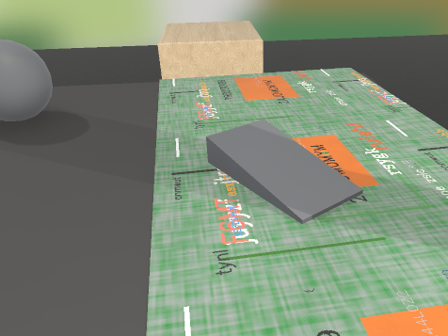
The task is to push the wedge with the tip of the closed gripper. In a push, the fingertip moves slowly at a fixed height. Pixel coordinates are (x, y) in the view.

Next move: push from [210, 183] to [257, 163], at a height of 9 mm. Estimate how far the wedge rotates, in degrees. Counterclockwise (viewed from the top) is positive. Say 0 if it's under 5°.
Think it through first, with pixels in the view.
In the view, it goes mostly right.
The center of mass is at [268, 161].
The push's line passes through the center of mass.
Pushing right, through the center of mass, slides it with almost no turn.
Answer: 0
